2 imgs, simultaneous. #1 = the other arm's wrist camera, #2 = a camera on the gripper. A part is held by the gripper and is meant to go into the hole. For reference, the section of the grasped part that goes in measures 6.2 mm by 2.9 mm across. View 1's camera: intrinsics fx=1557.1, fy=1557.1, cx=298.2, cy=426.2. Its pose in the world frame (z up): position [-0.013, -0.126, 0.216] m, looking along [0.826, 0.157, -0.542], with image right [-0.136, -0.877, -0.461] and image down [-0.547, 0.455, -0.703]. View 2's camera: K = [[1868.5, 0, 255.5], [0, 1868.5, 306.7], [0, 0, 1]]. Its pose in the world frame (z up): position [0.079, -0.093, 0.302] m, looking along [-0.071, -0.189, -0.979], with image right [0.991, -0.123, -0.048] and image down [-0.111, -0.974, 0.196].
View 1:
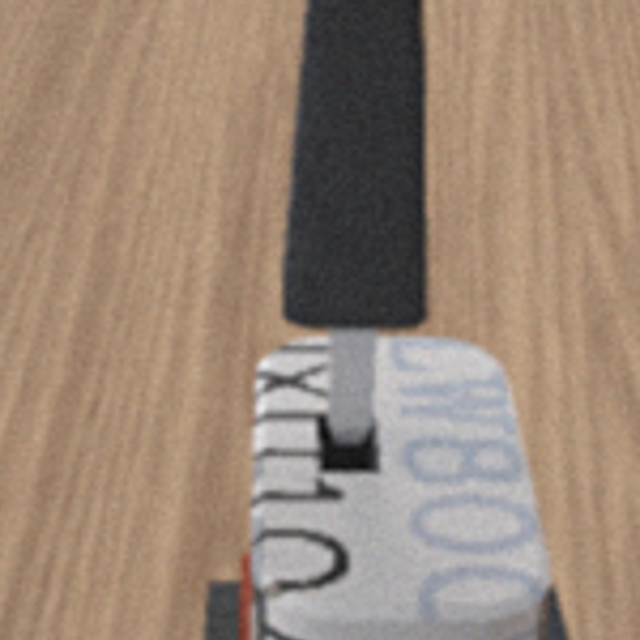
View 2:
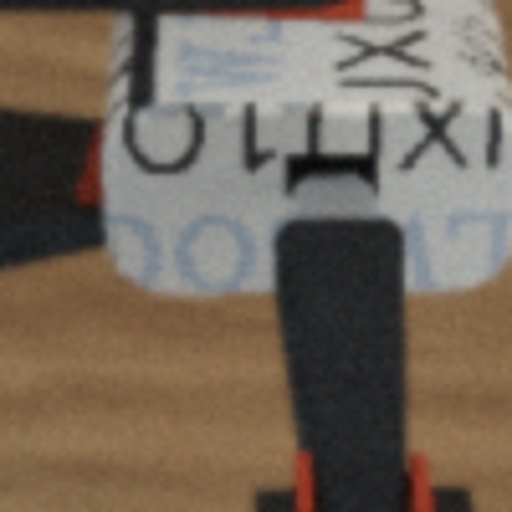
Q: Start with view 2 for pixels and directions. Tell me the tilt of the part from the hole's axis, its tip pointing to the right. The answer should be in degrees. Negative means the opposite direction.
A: 0
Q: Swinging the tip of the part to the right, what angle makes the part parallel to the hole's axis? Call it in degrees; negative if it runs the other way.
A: 0
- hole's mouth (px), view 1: (347, 442)
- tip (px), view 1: (348, 428)
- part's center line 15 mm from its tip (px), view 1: (355, 232)
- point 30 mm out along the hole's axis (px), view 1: (363, 20)
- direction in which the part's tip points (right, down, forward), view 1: [-0.01, 0.83, 0.55]
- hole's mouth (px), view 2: (331, 175)
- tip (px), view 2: (331, 184)
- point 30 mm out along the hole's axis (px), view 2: (352, 438)
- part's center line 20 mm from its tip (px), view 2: (345, 351)
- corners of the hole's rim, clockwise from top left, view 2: (286, 156), (376, 155), (374, 194), (286, 195)
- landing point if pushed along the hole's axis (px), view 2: (331, 175)
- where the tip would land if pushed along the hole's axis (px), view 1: (347, 442)
